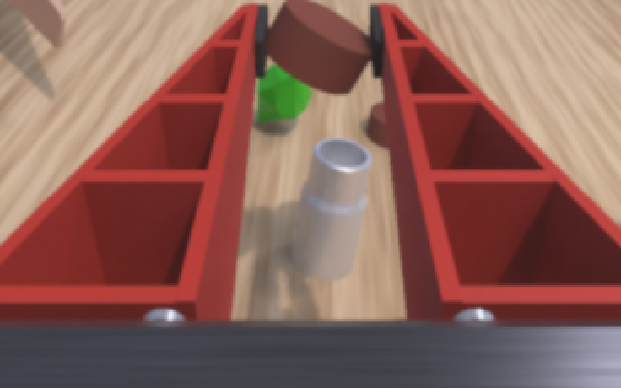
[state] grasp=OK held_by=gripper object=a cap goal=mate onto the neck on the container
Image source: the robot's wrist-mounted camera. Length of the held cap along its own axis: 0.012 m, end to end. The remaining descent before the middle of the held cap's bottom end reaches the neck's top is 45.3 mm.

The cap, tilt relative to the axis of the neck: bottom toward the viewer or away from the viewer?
Toward

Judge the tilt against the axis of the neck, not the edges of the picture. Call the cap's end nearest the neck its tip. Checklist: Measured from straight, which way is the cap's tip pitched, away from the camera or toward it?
The tip is pitched 5° toward the camera.

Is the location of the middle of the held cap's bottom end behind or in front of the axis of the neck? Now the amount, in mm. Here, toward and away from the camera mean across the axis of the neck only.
In front, 40.0 mm

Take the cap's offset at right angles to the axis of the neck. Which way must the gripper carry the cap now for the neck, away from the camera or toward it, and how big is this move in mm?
Away from the camera, 40.0 mm.

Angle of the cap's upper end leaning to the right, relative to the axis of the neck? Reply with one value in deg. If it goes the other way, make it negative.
19

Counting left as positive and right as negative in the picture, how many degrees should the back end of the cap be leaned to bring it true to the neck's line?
19°
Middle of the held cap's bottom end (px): (307, 65)
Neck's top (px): (343, 153)
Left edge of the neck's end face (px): (313, 147)
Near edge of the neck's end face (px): (340, 168)
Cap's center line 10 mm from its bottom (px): (327, 30)
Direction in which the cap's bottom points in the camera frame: [-0.49, 0.83, 0.29]
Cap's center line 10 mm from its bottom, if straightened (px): (313, 26)
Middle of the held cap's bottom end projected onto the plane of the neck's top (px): (280, 221)
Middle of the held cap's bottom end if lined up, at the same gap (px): (370, 19)
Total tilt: 20°
